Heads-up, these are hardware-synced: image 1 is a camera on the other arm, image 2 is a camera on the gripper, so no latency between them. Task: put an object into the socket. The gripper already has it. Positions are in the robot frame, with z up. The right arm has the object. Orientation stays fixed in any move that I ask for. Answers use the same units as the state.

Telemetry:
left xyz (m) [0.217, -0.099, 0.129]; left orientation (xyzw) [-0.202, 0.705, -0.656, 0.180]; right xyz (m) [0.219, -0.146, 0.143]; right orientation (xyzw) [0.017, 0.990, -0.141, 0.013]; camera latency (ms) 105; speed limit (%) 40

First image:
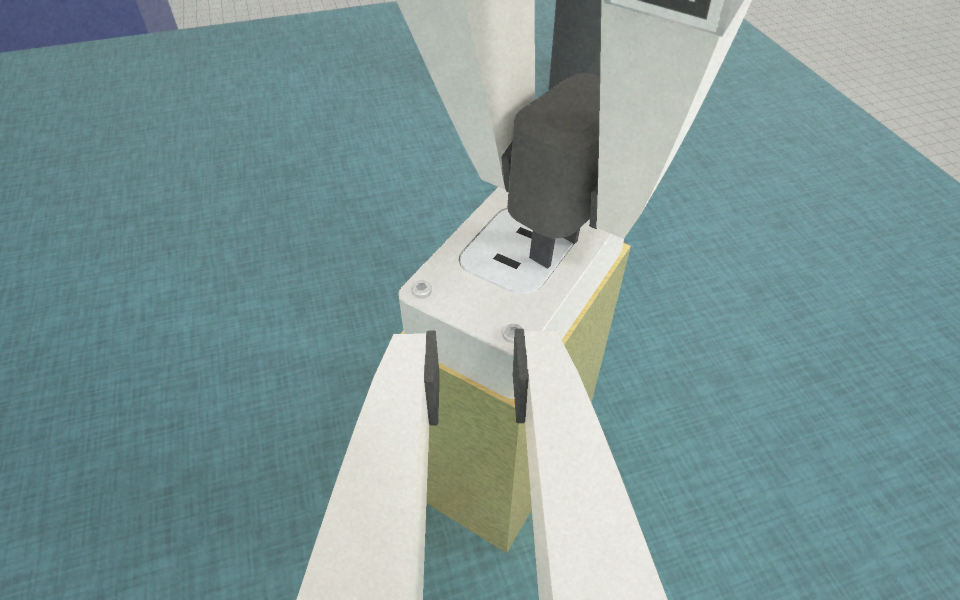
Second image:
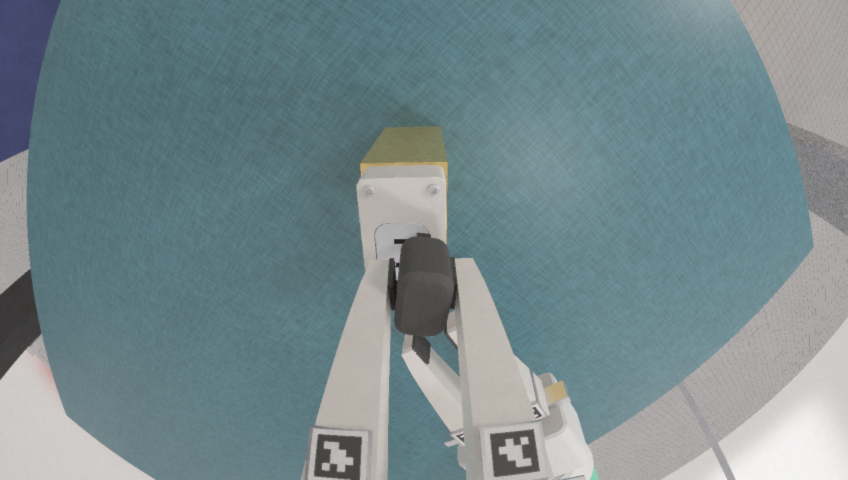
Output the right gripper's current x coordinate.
0.219 m
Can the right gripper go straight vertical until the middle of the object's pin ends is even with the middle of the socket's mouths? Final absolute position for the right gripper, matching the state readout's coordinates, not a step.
[0.219, -0.146, 0.143]
